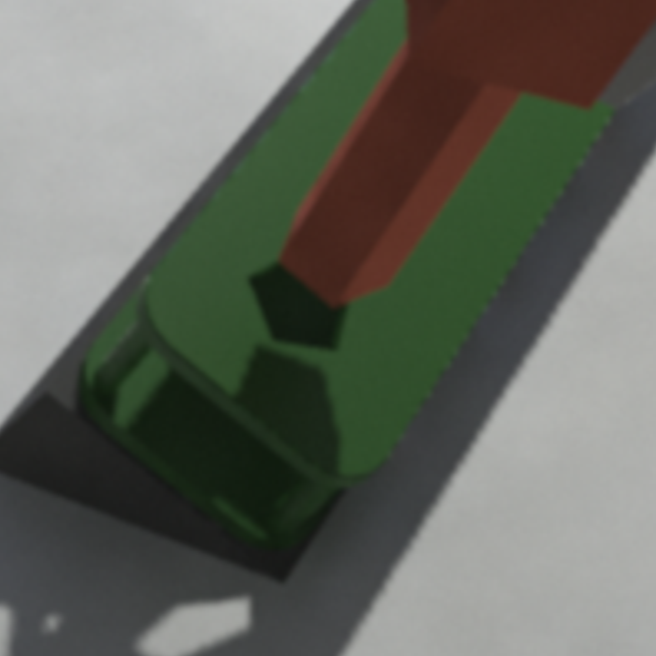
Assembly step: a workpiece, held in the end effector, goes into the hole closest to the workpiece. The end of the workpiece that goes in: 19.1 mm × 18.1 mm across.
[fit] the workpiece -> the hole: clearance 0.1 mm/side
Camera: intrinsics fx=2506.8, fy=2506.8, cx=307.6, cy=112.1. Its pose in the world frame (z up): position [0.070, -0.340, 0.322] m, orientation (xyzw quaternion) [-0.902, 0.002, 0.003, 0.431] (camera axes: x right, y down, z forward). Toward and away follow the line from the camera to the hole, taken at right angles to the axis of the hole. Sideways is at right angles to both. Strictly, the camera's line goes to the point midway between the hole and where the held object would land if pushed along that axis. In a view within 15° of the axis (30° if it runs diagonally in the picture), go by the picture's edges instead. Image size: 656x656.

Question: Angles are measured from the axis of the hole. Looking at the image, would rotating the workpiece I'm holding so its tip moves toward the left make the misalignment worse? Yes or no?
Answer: No
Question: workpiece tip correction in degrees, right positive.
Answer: -6.1
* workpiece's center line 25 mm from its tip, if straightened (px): (405, 177)
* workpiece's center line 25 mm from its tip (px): (394, 164)
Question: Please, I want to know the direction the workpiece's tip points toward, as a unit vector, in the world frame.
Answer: [-0.38, 0.16, -0.91]
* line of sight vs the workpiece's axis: 43.3 deg
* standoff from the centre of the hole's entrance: 13.7 mm
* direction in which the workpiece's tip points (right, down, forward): [-0.37, 0.61, 0.70]
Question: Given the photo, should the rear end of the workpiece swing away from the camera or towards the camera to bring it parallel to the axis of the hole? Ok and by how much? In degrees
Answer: 1.3 deg towards
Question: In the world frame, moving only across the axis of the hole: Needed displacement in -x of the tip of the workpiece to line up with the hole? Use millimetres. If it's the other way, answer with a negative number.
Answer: -0.9
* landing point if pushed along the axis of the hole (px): (295, 298)
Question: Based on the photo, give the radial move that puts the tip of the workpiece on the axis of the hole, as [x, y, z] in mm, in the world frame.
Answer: [0.9, -0.5, -0.6]
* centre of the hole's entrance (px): (301, 302)
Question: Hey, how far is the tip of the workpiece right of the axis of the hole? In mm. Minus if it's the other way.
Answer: -1.2
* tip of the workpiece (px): (332, 257)
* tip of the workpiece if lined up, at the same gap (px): (338, 262)
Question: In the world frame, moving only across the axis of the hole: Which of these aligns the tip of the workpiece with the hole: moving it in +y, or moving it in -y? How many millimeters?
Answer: 0.5 mm -y
